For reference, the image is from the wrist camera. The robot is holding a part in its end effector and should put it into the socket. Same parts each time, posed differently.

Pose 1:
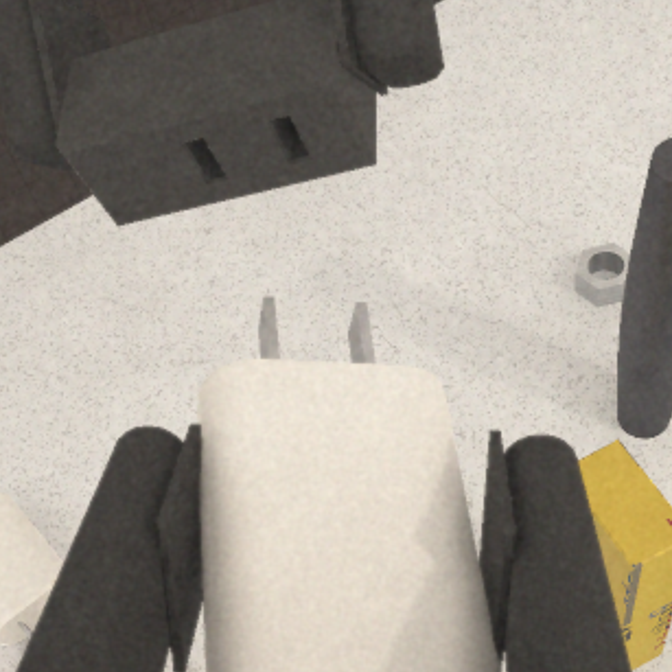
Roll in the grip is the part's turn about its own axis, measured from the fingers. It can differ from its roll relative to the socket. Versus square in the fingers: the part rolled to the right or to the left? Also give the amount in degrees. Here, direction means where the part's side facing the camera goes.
11° right
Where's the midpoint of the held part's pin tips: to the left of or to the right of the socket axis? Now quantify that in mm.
10.1 mm right
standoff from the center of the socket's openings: 19.9 mm

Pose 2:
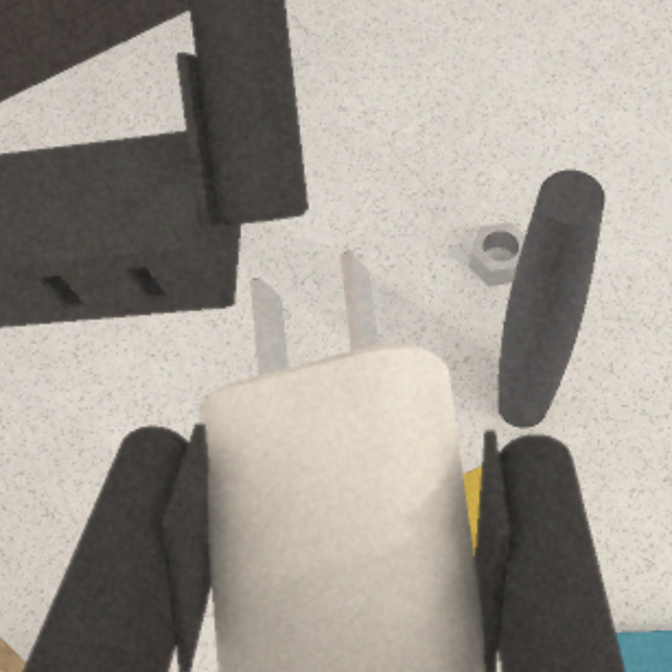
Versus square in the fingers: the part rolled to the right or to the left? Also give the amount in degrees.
21° left
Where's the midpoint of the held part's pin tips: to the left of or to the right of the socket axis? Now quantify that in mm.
26.8 mm right
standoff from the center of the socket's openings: 2.4 mm

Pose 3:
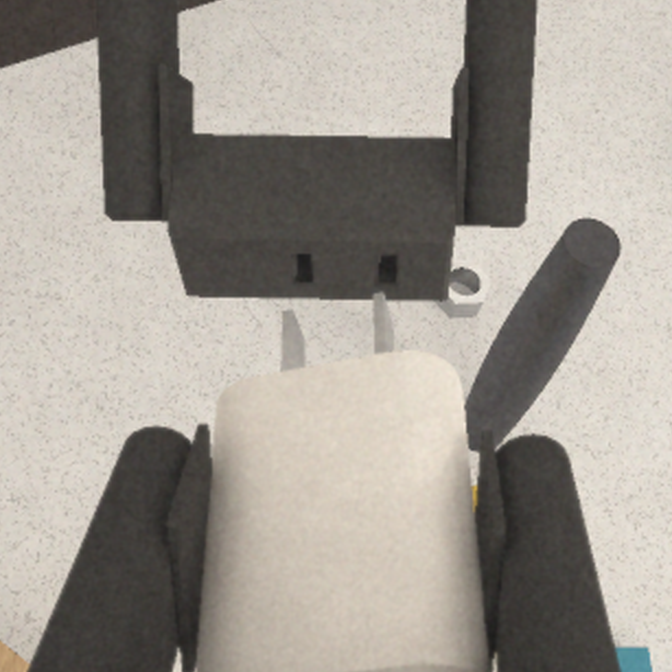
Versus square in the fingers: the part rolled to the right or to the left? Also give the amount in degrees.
13° left
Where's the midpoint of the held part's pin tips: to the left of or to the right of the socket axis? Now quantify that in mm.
0.7 mm left
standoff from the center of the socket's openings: 12.7 mm

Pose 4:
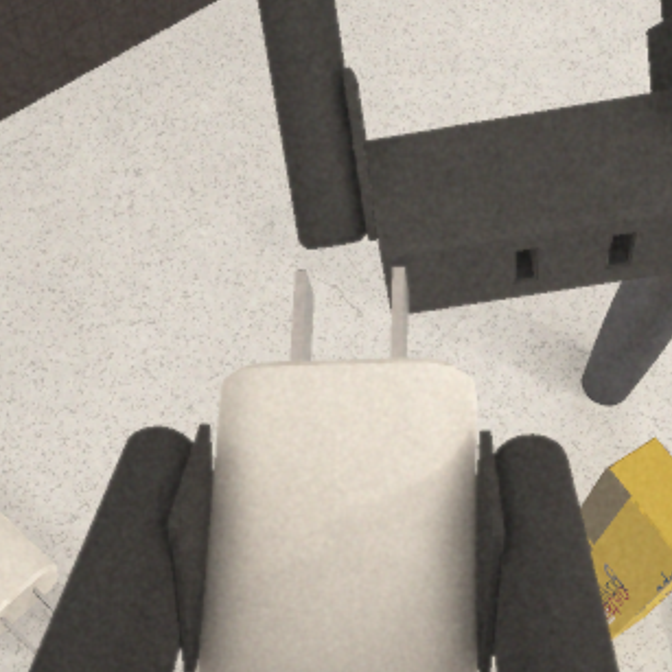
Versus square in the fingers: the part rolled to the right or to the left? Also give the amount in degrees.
6° left
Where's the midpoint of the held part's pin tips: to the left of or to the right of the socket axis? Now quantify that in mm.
29.1 mm left
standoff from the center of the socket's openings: 1.1 mm

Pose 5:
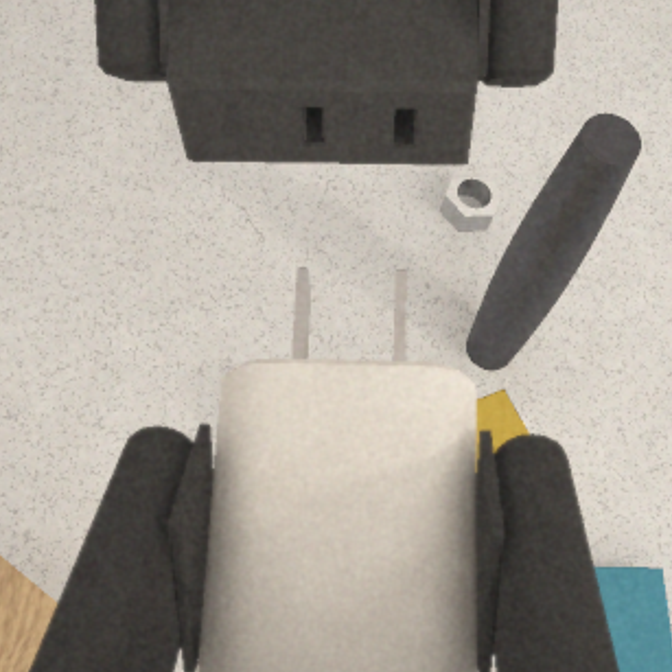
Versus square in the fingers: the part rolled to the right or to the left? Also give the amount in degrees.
0°
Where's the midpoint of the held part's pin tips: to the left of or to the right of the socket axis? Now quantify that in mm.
0.0 mm
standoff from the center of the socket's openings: 23.9 mm

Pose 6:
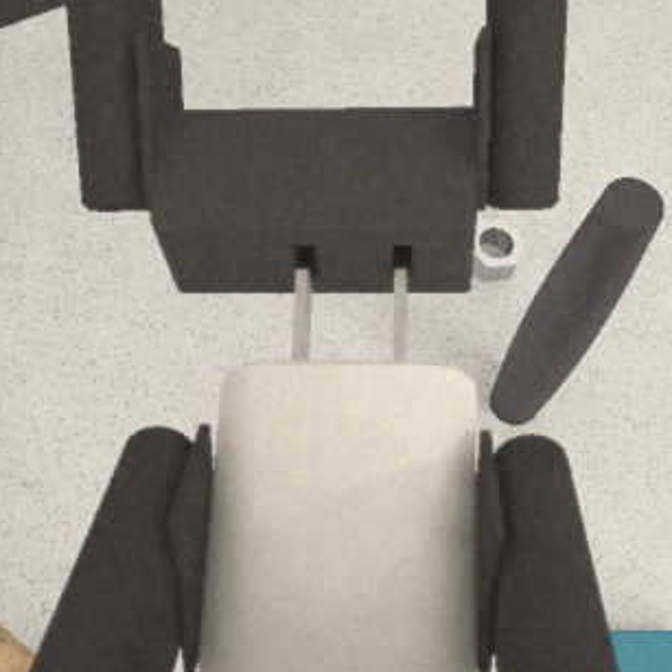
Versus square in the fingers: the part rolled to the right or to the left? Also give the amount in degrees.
2° left
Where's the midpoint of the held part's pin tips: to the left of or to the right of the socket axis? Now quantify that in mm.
0.0 mm
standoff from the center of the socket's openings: 2.5 mm

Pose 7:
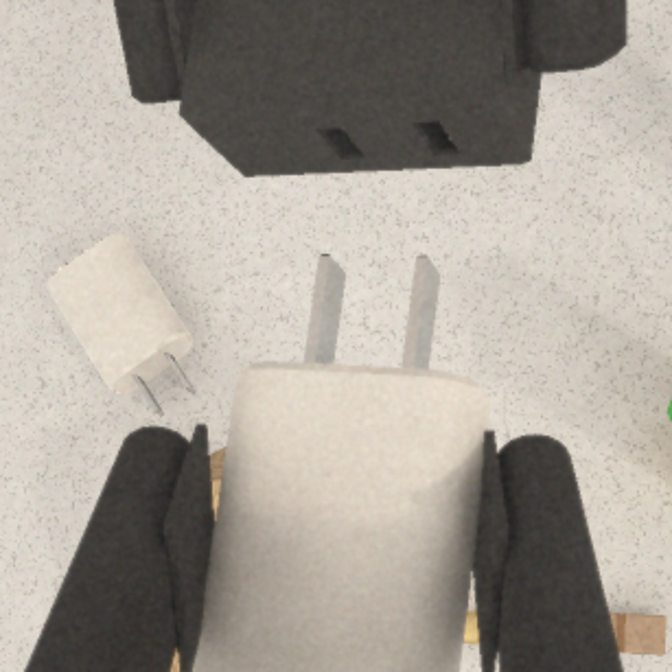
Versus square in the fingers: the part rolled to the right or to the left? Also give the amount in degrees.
17° left
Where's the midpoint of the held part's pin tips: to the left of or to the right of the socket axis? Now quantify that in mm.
1.1 mm right
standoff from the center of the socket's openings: 14.1 mm

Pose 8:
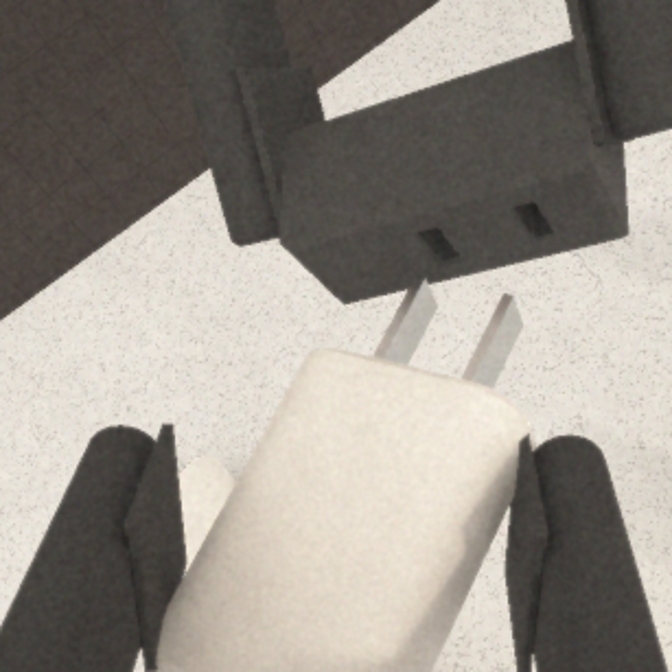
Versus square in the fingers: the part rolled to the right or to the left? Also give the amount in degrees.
20° left
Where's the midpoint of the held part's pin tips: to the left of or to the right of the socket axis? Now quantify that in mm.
1.9 mm left
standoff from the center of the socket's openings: 5.0 mm
